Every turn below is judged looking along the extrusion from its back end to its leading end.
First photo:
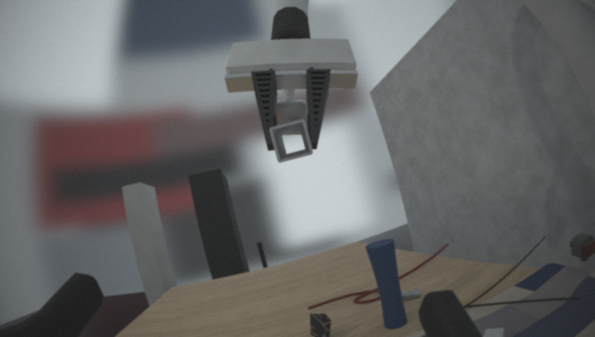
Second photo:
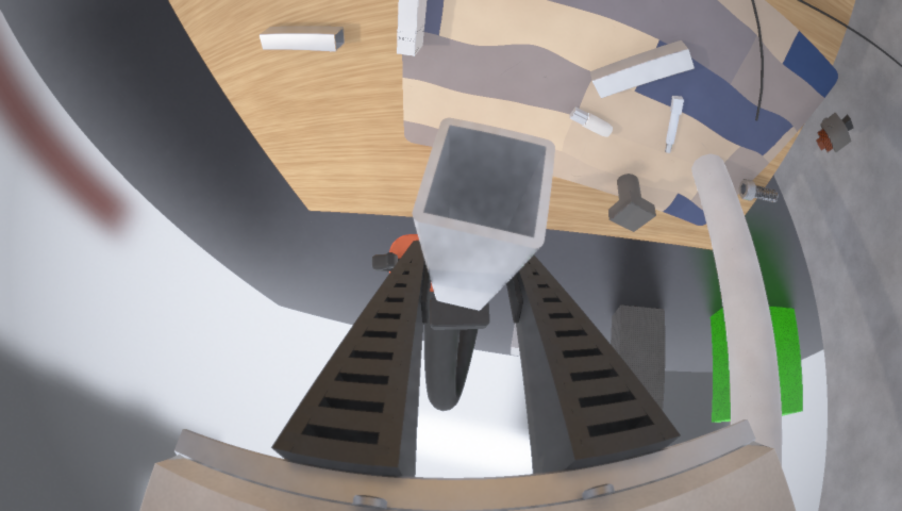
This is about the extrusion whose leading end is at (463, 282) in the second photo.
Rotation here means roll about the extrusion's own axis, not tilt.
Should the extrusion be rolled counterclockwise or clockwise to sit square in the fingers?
counterclockwise
